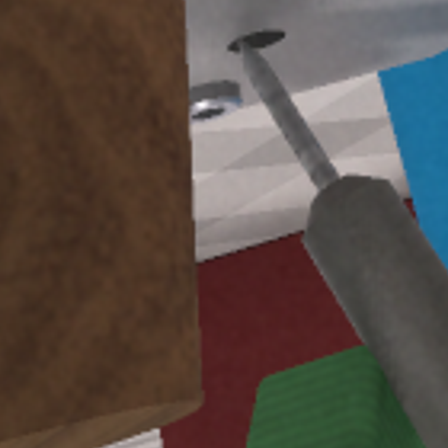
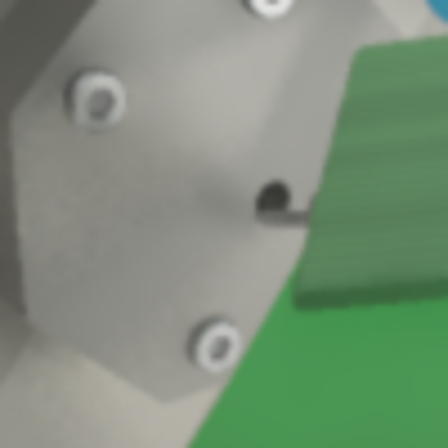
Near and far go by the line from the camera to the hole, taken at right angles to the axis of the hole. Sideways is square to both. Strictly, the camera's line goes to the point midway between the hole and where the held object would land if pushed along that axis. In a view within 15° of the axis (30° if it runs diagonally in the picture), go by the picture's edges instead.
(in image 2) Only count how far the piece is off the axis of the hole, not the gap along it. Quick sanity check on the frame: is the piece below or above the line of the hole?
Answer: Below

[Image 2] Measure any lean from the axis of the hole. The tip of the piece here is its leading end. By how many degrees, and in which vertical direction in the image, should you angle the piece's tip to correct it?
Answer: 12° up

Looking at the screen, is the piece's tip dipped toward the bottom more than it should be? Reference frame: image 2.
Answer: Yes

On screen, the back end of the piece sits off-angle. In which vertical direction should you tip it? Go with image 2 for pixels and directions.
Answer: Down

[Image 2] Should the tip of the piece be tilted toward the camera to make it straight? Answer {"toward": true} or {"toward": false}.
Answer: {"toward": true}

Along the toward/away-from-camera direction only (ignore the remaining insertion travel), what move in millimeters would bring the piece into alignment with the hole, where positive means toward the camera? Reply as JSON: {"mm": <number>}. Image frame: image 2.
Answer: {"mm": -1.6}

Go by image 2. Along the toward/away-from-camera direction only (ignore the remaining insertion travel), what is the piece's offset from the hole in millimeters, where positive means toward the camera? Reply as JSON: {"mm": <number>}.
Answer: {"mm": 1.6}
